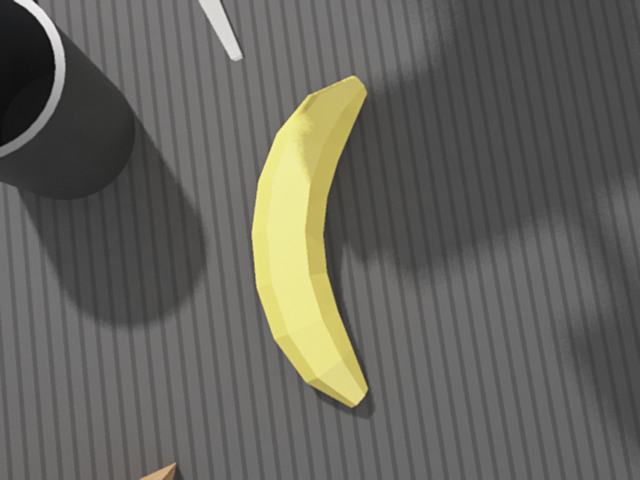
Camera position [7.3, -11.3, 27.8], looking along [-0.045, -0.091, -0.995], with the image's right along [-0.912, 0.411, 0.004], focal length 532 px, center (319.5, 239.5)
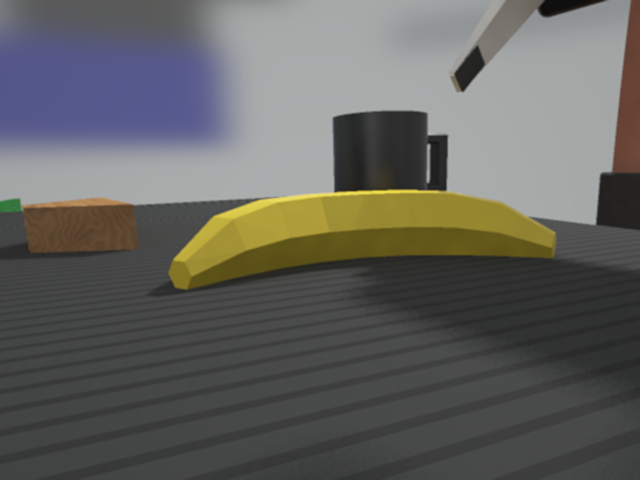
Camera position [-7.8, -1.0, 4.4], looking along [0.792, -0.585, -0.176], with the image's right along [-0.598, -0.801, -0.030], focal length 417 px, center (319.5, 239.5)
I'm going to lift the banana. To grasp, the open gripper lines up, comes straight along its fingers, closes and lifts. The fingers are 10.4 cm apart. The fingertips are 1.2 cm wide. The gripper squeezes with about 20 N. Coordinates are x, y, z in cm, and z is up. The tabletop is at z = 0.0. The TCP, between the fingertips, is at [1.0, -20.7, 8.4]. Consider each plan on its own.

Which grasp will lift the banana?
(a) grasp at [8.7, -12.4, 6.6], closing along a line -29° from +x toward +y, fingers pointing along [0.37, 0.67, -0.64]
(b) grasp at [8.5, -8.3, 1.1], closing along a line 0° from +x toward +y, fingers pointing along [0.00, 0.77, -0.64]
(b)

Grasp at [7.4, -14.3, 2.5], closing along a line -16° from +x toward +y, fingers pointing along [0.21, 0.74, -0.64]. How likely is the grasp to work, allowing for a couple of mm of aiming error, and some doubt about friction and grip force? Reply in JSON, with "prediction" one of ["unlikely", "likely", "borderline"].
{"prediction": "borderline"}

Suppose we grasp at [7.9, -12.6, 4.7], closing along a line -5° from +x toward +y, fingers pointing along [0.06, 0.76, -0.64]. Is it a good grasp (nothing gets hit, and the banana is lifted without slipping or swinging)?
No.

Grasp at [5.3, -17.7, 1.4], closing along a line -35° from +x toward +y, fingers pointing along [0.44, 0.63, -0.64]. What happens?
It's held firmly, and lifts cleanly.

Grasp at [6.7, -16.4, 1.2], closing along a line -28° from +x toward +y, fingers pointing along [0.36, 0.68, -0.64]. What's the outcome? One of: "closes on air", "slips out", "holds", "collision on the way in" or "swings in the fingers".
holds
